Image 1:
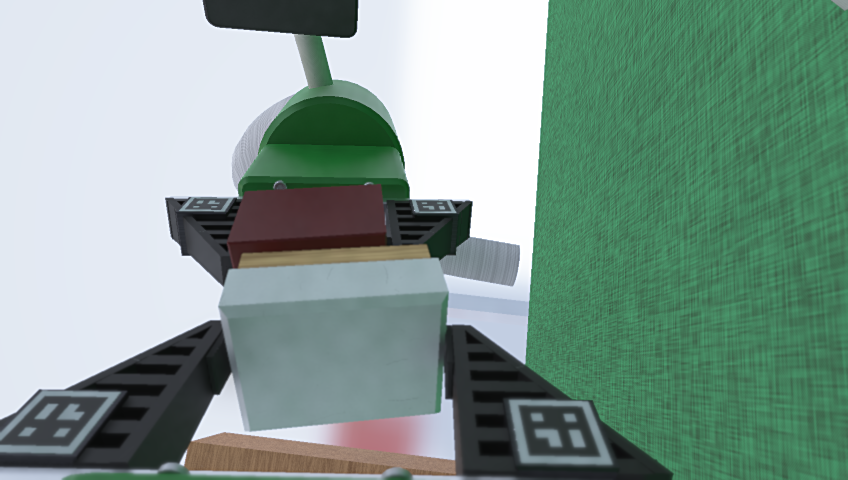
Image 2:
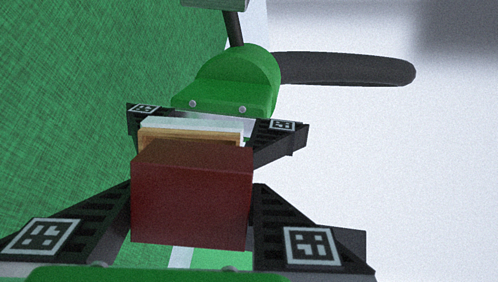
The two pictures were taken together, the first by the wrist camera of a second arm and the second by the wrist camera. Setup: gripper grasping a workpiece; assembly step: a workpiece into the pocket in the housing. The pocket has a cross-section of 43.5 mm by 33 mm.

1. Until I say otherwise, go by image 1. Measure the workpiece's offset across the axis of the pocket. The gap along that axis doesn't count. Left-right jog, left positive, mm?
-7 mm

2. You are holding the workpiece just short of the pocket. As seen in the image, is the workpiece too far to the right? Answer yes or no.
No

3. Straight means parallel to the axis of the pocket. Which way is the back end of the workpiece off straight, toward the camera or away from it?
Toward the camera, by 2°.

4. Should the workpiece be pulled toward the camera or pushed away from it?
pushed
